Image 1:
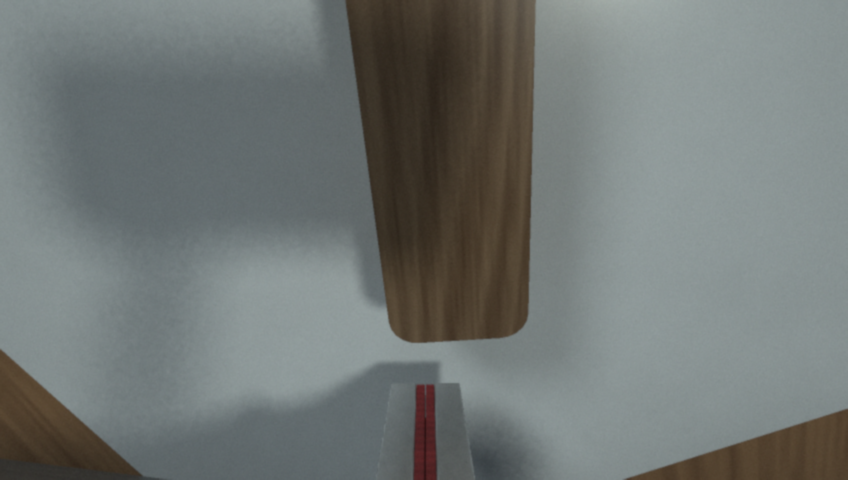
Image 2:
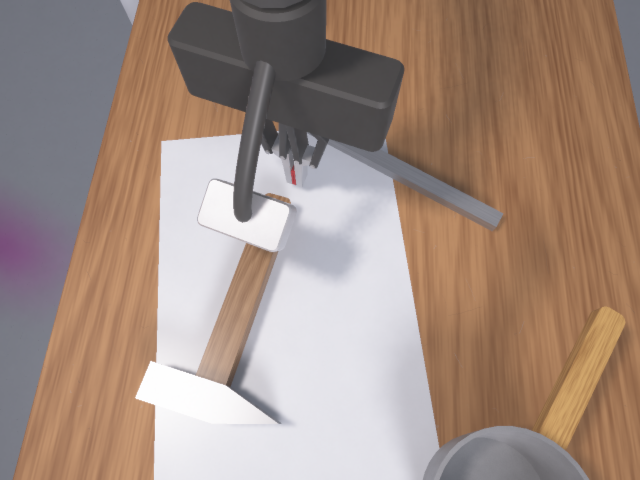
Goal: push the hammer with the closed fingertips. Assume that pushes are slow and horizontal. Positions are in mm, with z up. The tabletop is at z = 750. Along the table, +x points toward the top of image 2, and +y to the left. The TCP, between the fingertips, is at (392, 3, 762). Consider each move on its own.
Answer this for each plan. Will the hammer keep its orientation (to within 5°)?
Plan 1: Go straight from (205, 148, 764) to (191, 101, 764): Yes
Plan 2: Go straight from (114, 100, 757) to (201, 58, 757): No
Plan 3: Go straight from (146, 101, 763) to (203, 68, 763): Yes
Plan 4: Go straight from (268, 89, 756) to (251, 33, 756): No
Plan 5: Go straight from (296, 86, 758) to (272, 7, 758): No
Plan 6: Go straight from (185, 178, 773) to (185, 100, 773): Yes
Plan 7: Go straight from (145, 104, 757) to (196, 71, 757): Yes
